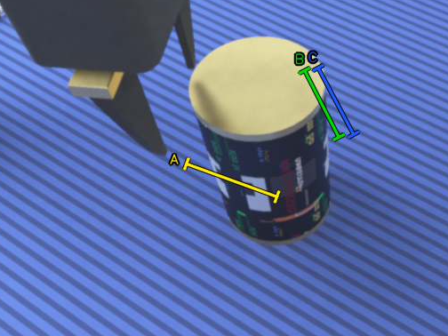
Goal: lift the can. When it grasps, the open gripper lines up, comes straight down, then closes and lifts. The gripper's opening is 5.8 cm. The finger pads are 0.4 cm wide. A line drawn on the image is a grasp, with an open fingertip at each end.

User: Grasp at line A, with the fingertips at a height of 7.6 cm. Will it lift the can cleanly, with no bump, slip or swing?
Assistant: No
